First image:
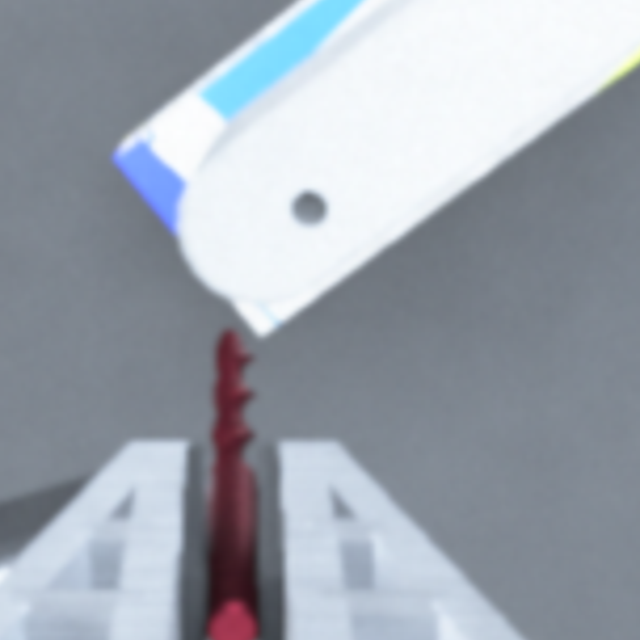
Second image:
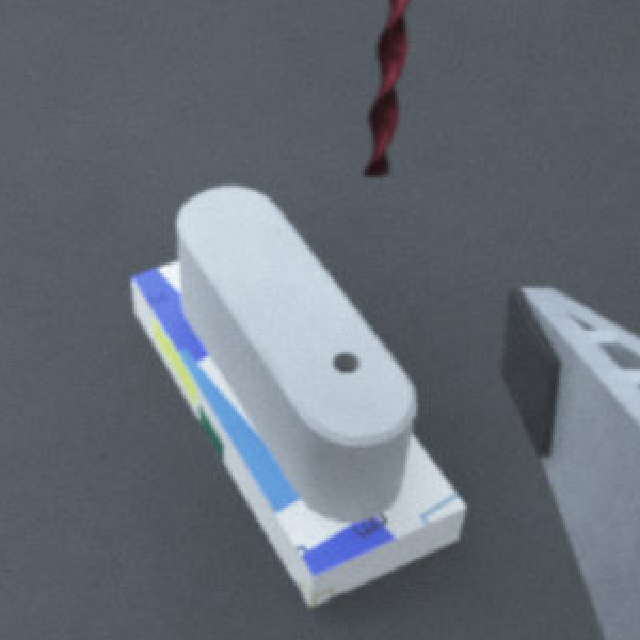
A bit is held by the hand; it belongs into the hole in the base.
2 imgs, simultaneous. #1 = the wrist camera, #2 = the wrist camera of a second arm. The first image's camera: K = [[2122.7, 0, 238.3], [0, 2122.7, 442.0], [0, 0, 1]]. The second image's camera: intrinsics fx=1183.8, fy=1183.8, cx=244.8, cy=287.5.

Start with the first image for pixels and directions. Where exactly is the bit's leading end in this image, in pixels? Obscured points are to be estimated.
(234, 345)
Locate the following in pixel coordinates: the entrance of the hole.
(309, 208)
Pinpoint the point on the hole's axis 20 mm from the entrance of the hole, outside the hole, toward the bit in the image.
(292, 259)
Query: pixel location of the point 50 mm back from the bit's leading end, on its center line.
(233, 573)
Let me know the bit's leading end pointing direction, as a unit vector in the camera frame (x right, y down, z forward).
[0.00, -0.38, 0.93]
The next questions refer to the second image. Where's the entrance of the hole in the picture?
(346, 363)
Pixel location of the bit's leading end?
(376, 173)
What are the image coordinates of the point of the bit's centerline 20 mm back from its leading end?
(393, 36)
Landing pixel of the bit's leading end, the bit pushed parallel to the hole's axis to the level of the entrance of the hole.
(353, 380)
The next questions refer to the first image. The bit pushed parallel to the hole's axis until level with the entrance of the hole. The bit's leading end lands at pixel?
(279, 222)
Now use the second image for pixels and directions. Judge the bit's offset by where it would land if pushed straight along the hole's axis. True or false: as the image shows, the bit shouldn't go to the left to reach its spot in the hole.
False
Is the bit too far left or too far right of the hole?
right
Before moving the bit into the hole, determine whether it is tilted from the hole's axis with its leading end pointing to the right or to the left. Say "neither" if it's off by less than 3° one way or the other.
neither
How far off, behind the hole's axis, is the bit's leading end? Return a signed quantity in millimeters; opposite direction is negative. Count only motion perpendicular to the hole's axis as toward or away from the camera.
-3.5
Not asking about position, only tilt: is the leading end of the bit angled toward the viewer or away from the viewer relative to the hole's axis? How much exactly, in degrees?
Toward, 7°
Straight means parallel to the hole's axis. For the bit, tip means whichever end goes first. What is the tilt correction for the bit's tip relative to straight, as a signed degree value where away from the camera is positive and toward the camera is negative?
+7°
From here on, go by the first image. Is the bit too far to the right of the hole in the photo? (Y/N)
N
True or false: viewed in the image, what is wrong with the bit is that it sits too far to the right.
False
